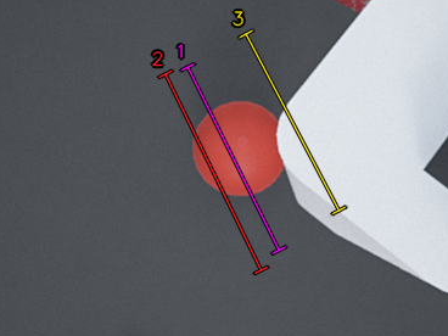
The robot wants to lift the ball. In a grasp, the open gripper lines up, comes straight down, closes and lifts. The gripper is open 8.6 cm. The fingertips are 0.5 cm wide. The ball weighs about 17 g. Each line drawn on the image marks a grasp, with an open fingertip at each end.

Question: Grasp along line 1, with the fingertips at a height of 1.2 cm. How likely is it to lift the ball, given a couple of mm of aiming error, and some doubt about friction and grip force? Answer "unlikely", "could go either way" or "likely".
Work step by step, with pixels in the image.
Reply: Open fingertips: (187, 67) and (278, 250)
Way in: clear.
The fingers overlap it by 2.6 cm from their tips.
Width at the pads: 3.7 cm
Once gripped, the pads press on it about 10° from head-on.
Weight: about 17 g
Center of mass: (239, 148), 0.4 cm horizontally from the middle of where it's gripped
The pads can hold that.
Answer: likely
